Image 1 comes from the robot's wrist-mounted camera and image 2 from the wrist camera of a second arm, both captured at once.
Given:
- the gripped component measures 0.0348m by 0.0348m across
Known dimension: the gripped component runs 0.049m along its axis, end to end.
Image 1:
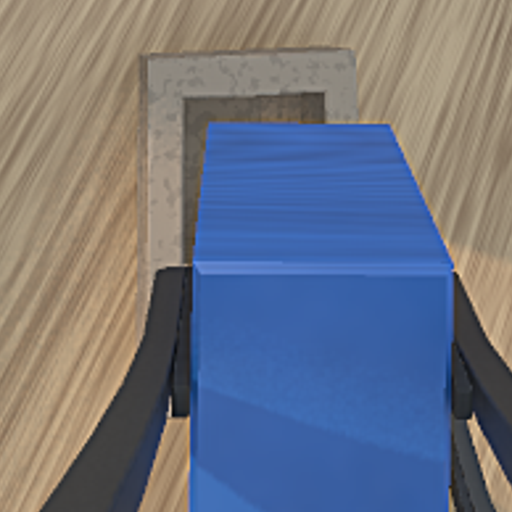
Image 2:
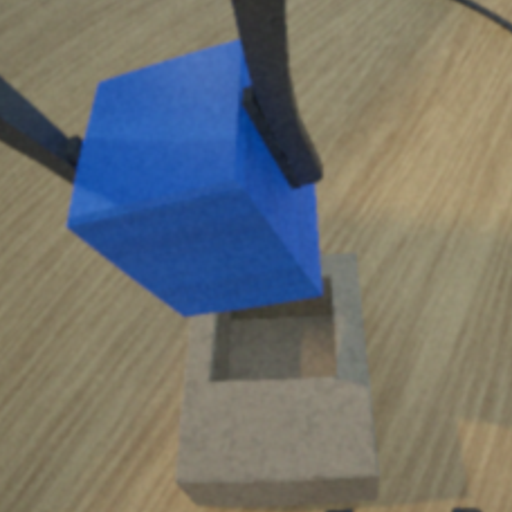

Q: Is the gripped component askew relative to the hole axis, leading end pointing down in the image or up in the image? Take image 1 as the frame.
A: Up
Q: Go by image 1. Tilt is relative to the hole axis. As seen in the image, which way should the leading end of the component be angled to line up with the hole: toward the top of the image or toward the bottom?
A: bottom
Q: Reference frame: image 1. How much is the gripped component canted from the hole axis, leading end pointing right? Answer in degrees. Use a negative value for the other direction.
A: 13
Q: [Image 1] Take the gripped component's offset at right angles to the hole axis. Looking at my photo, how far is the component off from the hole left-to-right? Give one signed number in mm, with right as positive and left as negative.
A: -1 mm
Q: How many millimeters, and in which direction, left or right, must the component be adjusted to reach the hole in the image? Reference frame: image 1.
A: 1 mm, right
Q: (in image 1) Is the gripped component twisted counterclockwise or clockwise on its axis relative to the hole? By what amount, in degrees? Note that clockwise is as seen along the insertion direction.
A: Clockwise, 1°
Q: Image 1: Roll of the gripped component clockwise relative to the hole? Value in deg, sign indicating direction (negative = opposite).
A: 1
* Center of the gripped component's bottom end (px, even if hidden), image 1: (297, 211)
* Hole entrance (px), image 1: (257, 174)
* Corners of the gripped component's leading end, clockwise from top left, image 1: (214, 125), (383, 127), (380, 296), (211, 294)
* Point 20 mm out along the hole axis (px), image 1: (280, 193)
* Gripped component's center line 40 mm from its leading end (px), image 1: (316, 353)
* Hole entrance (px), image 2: (273, 325)
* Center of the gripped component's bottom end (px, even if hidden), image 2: (251, 243)
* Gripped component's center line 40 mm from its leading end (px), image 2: (176, 150)
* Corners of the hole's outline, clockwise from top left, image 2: (219, 281), (331, 275), (337, 374), (211, 380)
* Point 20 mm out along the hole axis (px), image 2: (264, 284)
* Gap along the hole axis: 36 mm
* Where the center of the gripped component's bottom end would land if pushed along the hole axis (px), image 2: (269, 325)
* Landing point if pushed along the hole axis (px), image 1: (252, 174)
